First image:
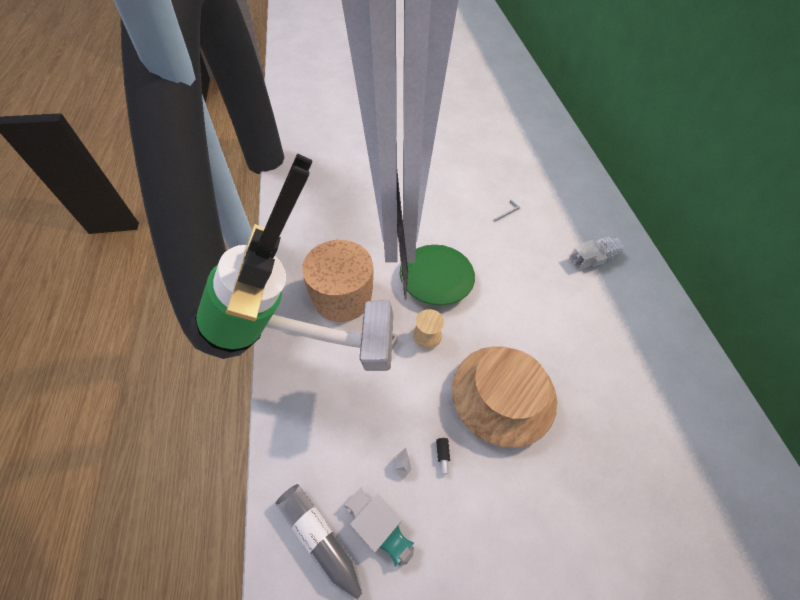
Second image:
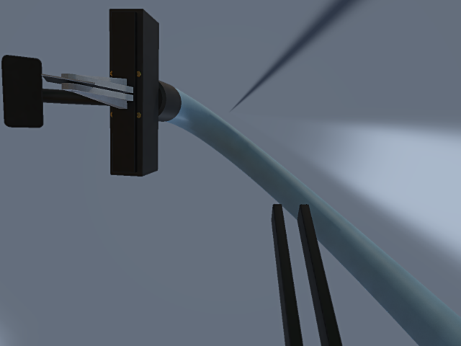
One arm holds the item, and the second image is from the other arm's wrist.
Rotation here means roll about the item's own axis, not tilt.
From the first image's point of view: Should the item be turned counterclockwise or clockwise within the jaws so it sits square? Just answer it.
Clockwise
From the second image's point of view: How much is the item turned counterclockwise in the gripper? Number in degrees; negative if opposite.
-5.8
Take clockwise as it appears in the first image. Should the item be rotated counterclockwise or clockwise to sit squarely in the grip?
Clockwise
